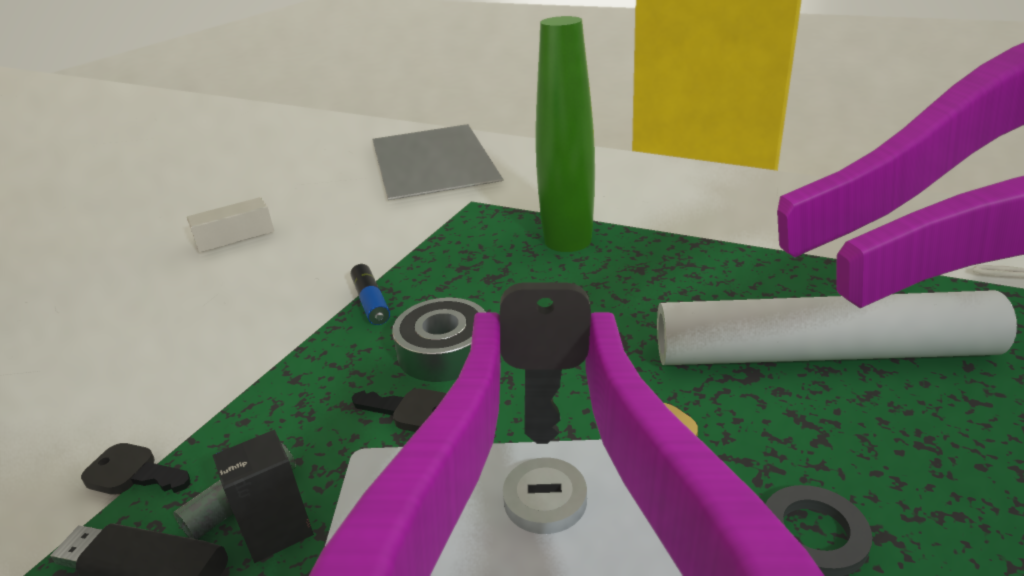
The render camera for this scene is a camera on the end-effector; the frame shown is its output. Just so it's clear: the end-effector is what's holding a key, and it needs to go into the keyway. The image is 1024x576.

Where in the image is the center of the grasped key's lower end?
(542, 440)

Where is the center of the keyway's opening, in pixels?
(544, 488)

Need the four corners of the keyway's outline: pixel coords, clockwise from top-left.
(527, 484), (561, 483), (561, 492), (527, 493)

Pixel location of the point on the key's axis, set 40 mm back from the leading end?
(545, 290)

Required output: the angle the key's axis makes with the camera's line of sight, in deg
53°

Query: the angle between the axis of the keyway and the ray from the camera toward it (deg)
42°

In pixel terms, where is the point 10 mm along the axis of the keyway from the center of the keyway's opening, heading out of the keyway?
(542, 461)

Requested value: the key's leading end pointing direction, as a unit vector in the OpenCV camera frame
[0.00, 0.91, 0.41]

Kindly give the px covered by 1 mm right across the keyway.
3.8

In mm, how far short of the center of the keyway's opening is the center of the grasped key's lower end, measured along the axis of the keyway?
20.6 mm

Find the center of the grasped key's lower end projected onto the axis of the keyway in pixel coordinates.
(540, 430)

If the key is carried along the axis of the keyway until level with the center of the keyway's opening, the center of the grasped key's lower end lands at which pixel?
(545, 499)

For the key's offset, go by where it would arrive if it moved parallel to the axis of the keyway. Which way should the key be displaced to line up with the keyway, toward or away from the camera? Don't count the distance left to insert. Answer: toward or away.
away

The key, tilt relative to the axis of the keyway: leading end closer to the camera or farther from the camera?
closer

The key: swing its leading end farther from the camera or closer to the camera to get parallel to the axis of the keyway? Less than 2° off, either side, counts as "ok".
farther
